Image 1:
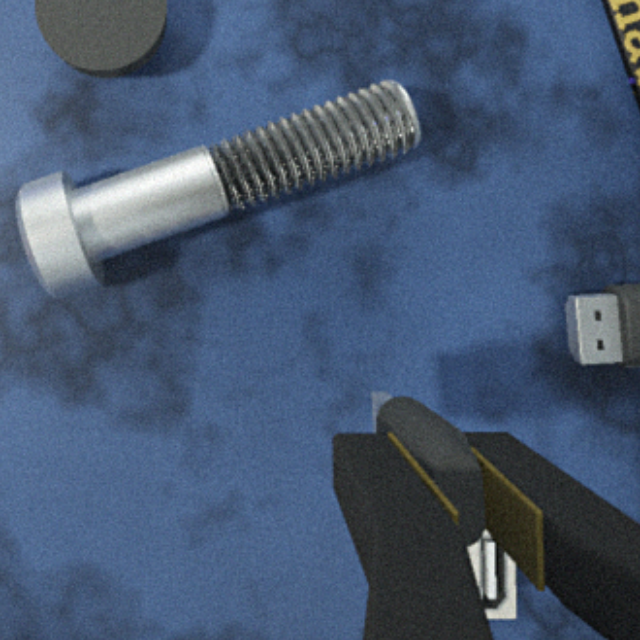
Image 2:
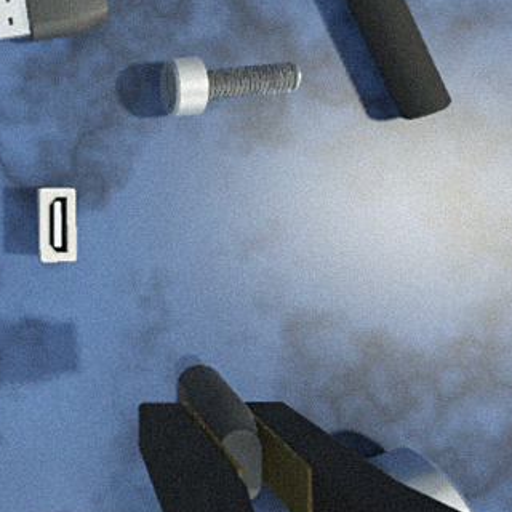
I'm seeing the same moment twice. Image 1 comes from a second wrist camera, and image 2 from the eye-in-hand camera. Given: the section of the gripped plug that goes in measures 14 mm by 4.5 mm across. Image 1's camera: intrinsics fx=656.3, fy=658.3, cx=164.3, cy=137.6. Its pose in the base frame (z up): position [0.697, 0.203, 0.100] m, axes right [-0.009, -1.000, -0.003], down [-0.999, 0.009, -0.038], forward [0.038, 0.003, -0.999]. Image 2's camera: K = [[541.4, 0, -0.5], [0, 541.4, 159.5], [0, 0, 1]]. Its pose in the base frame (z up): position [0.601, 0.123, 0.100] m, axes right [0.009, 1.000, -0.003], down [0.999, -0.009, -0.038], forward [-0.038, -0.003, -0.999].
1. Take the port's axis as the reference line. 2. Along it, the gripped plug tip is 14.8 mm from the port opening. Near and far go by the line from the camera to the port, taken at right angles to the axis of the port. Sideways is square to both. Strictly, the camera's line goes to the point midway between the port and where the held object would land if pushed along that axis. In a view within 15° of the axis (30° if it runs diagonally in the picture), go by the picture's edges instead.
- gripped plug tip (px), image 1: (384, 431)
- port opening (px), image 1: (493, 572)
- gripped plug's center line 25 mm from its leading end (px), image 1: (444, 485)
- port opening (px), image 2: (58, 224)
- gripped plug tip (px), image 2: (184, 384)
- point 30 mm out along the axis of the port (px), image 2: (73, 237)
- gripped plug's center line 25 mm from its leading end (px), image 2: (229, 449)
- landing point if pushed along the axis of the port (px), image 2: (165, 362)
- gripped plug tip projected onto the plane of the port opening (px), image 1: (361, 401)
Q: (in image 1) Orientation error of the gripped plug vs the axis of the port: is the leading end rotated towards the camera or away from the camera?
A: away
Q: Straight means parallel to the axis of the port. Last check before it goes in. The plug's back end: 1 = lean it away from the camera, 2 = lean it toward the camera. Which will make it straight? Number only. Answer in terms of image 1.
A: 1
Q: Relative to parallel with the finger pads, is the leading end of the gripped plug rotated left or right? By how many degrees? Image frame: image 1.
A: left, 1.2 degrees
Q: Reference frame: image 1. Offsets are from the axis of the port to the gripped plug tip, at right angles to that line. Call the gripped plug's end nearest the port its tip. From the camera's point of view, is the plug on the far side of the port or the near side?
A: The near side
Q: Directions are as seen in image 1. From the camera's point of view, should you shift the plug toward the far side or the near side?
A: The far side
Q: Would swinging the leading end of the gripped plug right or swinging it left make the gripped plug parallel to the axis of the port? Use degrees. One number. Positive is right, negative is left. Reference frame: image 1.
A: +3.9
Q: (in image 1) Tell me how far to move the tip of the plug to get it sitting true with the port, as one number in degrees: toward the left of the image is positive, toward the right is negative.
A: -3.9°
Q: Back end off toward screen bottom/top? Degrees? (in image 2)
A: Toward screen bottom, 4.9°
